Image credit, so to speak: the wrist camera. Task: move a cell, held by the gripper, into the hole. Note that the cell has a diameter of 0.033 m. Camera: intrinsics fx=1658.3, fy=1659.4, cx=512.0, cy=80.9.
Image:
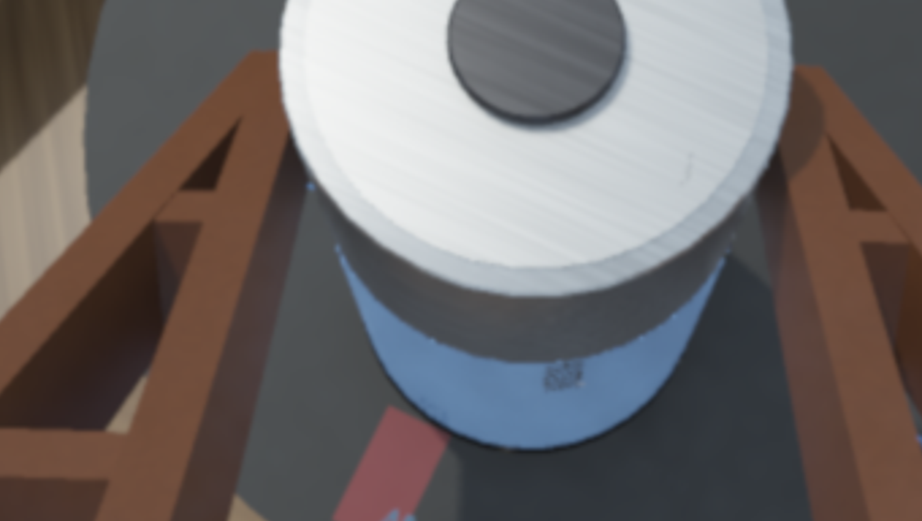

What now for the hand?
It's lined up and straight, so slide it straight in.
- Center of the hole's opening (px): (528, 283)
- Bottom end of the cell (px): (529, 278)
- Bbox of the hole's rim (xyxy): [361, 125, 696, 453]
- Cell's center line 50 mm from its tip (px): (534, 102)
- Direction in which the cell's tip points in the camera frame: [0.00, 0.36, 0.93]
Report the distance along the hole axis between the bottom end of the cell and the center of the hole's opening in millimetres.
Unclear when looking along the axis: roughly 0 to 6 mm. A look from the side would settle it.
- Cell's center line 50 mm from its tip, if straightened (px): (534, 106)
